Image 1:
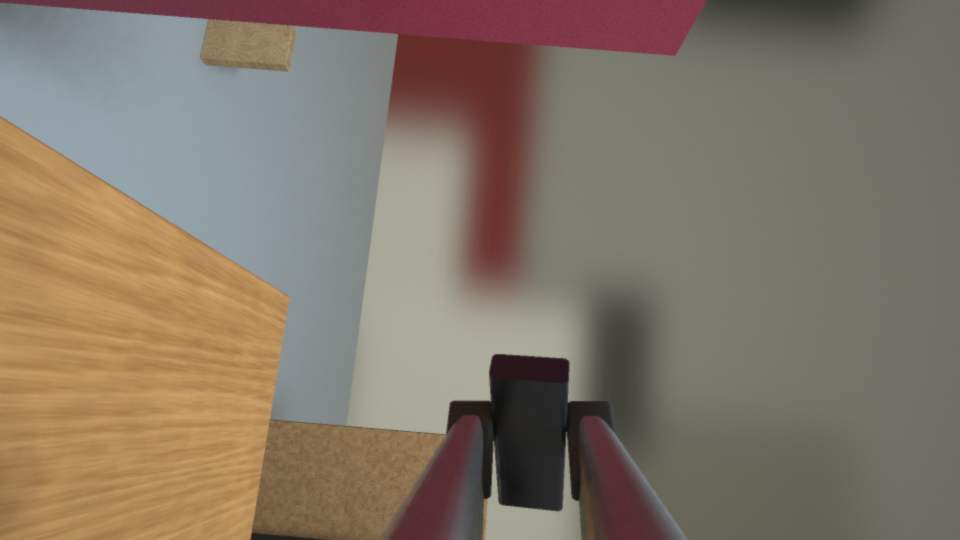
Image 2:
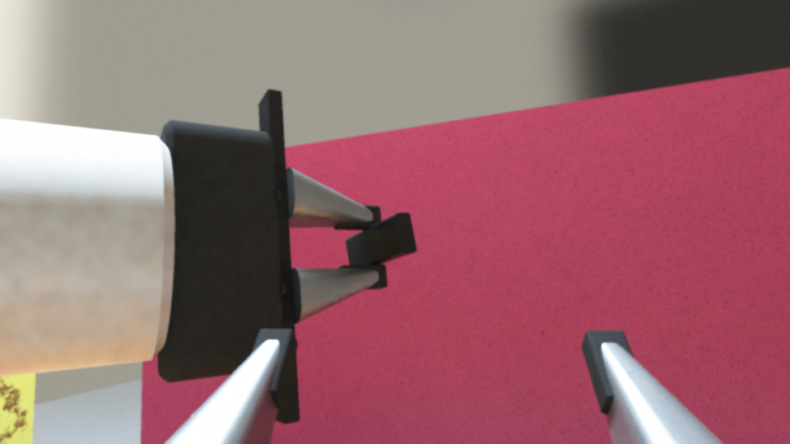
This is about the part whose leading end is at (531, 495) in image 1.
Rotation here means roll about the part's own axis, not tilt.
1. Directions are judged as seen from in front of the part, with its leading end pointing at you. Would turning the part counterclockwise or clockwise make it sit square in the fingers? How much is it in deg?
Clockwise, 5°
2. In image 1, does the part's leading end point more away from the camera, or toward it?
Away
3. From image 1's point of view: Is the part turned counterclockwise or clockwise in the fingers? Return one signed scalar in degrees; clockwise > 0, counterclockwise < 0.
5
